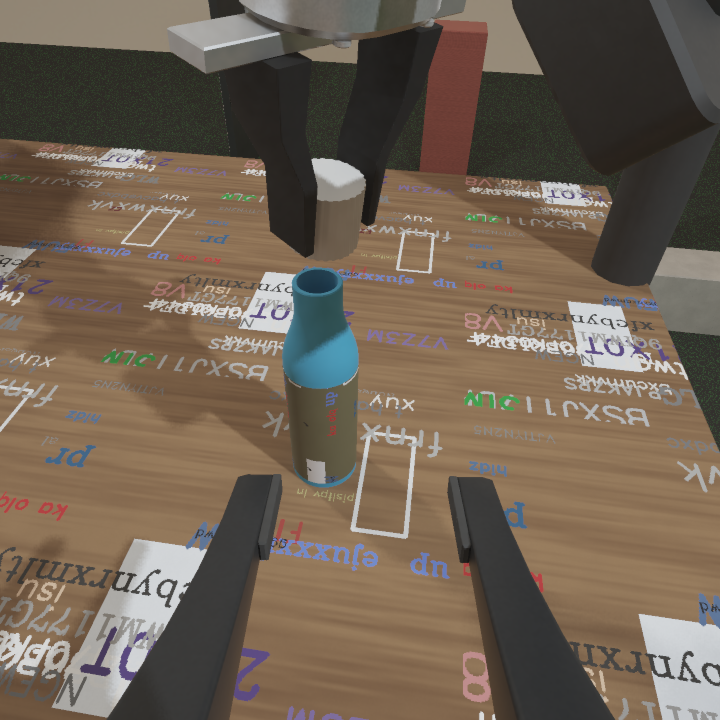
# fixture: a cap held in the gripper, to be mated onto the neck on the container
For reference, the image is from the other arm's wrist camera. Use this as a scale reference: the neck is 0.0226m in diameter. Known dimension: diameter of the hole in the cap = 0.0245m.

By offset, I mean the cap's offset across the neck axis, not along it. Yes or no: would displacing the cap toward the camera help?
No
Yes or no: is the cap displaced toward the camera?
Yes
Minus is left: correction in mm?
-2.6 mm
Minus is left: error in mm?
2.6 mm
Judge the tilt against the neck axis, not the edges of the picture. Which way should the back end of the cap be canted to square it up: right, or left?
It should be canted left.
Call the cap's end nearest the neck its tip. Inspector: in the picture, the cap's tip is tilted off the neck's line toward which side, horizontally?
Left
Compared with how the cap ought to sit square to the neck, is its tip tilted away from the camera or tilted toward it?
Away from the camera
